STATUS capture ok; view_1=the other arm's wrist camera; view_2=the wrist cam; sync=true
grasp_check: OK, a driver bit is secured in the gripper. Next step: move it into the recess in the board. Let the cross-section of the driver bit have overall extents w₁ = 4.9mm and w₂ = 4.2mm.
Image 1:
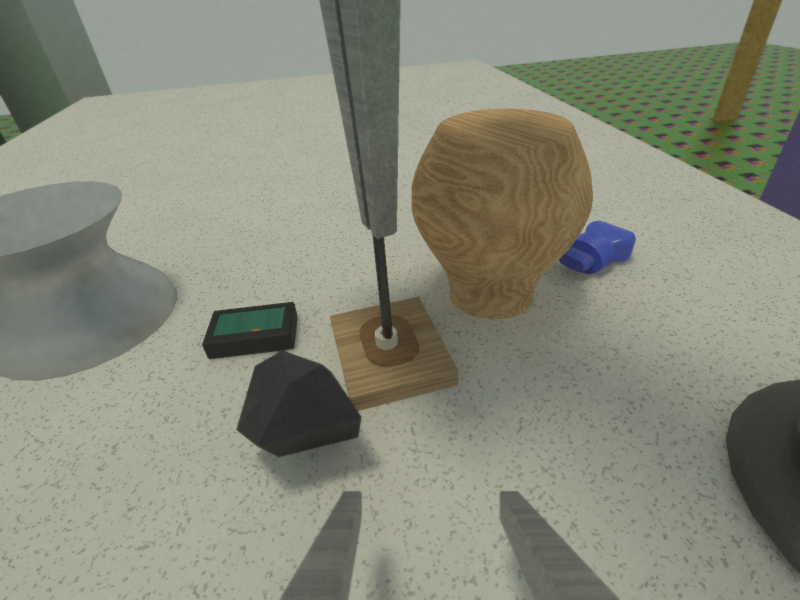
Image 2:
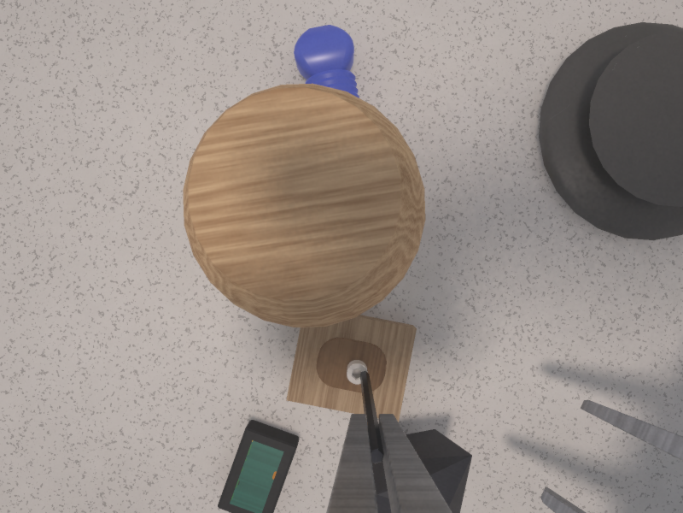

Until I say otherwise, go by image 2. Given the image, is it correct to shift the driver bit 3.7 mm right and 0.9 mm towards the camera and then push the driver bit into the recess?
Not yet. That move goes the wrong way. Roll the driver bit 3 degrees counterclockwise, as seen from its rear end. Shift the driver bit 3.7 mm left and 0.9 mm towards the camera. Then push it straight in.

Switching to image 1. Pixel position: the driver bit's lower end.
(388, 336)

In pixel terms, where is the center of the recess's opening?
(385, 332)

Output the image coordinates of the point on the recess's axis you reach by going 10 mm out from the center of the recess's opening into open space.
(384, 316)

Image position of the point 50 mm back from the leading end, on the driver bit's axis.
(379, 248)

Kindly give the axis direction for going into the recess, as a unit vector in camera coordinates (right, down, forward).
[0.06, 0.80, 0.60]

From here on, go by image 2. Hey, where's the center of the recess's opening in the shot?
(357, 374)

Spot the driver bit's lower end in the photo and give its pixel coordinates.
(364, 375)

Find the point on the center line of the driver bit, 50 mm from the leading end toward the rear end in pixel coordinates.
(370, 416)

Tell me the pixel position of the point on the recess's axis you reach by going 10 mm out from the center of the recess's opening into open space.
(357, 380)

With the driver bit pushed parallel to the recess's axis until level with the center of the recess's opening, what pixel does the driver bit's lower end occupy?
(364, 374)

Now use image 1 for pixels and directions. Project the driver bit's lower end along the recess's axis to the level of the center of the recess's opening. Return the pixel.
(388, 336)
